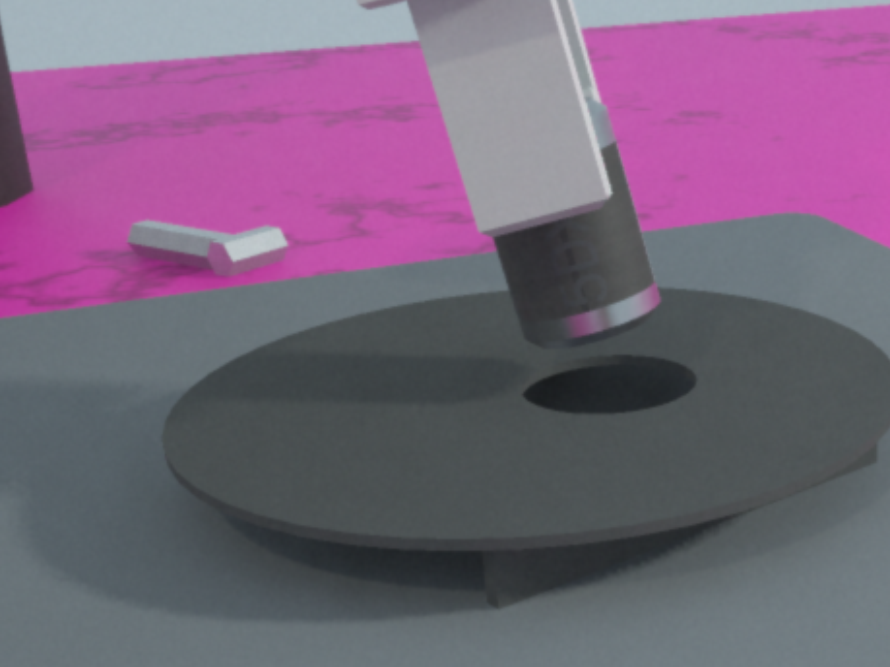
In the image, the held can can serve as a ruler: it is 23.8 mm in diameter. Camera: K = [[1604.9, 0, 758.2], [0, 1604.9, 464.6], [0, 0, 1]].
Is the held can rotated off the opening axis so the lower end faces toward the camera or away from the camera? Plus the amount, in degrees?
Toward, 5 degrees
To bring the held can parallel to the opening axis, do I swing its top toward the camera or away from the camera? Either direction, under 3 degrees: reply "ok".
Toward
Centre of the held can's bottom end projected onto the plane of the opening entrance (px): [599, 382]
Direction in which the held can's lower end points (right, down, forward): [0.25, 0.92, 0.31]
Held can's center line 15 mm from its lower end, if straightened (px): [589, 242]
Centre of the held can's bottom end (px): [595, 328]
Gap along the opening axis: 9.6 mm
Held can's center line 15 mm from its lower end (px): [570, 243]
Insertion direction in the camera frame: [0.03, 0.92, 0.38]
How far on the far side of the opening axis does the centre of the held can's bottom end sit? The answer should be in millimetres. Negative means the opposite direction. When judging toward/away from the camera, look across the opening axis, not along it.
0.6
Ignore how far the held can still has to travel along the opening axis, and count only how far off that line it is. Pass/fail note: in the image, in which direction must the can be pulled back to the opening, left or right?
Right
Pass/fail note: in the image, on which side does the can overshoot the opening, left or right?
Left
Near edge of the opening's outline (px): [611, 413]
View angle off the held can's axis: 78 degrees
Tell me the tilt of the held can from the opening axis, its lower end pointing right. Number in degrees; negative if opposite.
12
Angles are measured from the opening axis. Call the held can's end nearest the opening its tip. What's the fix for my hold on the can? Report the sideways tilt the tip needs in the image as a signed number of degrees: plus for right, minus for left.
-12°
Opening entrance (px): [608, 383]
